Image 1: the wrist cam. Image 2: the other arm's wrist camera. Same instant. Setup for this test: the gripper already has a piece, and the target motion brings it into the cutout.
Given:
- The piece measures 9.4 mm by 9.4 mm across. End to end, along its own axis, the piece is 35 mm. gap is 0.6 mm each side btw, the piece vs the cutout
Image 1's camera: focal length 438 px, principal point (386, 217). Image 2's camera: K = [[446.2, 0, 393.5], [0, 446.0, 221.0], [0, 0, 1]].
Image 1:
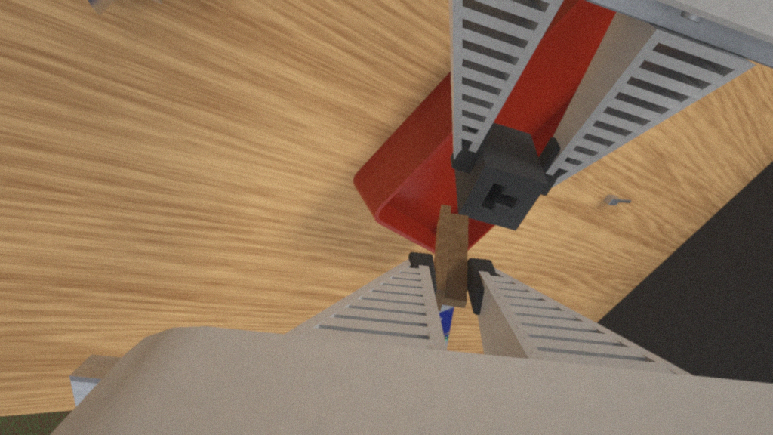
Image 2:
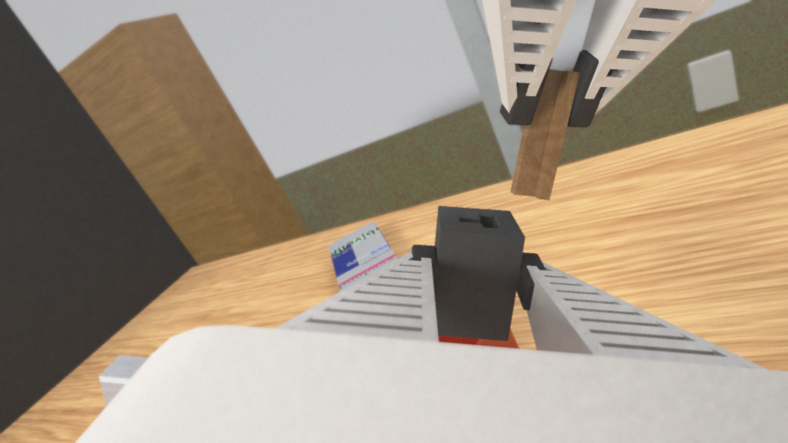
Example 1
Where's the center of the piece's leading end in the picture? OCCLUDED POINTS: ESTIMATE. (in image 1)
(453, 217)

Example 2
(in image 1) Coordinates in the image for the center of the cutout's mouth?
(501, 200)

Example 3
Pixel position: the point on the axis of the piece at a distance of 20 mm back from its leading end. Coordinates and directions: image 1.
(450, 261)

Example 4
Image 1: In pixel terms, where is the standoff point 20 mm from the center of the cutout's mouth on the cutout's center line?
(509, 241)

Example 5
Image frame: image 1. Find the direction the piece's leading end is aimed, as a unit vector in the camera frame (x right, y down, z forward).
[0.15, -0.67, 0.73]

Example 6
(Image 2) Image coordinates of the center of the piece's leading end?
(527, 194)

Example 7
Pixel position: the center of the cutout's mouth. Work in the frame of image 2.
(478, 220)

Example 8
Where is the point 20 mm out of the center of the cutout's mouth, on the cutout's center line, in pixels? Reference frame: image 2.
(486, 150)

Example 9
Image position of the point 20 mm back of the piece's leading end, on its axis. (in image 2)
(542, 125)

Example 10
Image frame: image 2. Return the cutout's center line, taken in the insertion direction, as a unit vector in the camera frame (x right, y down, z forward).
[-0.05, 0.94, 0.34]

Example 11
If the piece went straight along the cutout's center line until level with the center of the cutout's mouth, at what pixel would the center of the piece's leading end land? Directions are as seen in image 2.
(523, 215)

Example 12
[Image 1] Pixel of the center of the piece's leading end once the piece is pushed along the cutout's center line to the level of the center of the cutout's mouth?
(452, 205)

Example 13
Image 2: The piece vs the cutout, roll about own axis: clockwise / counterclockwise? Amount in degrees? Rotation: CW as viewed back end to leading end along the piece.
Counterclockwise, 12.6°

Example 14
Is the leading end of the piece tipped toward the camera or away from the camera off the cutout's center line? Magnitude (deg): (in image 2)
Toward, 3.4°

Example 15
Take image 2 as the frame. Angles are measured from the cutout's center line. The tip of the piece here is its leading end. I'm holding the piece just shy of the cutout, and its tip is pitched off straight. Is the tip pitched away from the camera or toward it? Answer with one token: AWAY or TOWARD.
TOWARD

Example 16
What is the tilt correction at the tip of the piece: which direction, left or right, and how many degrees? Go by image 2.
Right, 3.1°

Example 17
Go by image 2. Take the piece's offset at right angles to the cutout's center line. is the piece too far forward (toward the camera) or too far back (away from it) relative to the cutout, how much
too far back, 10.4 mm

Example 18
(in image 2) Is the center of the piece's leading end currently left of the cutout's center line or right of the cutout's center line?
Right

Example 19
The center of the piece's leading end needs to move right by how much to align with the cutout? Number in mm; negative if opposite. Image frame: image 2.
-12.6
